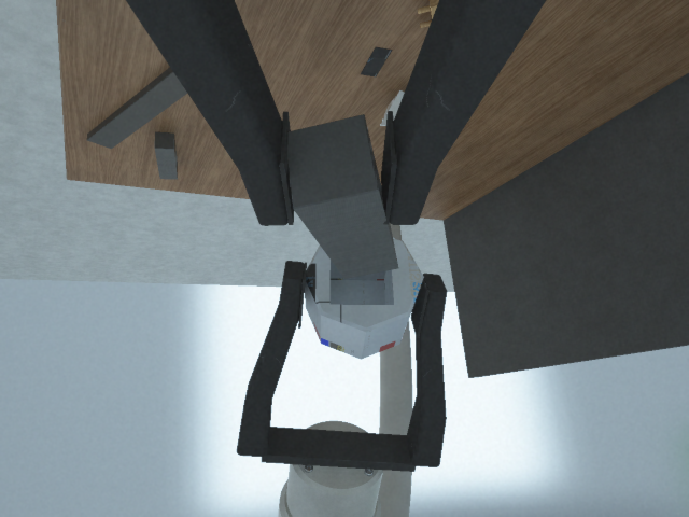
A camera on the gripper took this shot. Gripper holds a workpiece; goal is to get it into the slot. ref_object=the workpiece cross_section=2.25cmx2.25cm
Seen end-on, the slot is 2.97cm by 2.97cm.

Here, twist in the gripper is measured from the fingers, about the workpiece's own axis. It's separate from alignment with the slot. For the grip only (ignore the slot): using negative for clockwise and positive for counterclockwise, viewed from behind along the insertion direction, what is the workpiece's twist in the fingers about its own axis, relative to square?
8°
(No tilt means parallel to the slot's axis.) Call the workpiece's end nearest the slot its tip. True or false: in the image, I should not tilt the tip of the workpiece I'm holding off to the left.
False
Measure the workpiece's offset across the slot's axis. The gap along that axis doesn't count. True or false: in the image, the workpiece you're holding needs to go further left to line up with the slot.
True
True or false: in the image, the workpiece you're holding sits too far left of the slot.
False
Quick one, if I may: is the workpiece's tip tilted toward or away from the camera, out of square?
Away
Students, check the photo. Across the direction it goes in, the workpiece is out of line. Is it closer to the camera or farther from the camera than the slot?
Closer
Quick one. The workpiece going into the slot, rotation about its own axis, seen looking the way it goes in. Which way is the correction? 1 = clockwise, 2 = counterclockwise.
1
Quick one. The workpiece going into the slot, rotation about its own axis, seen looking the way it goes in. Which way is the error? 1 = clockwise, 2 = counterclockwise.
2
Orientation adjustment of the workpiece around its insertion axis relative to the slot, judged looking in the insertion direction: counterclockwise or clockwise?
clockwise
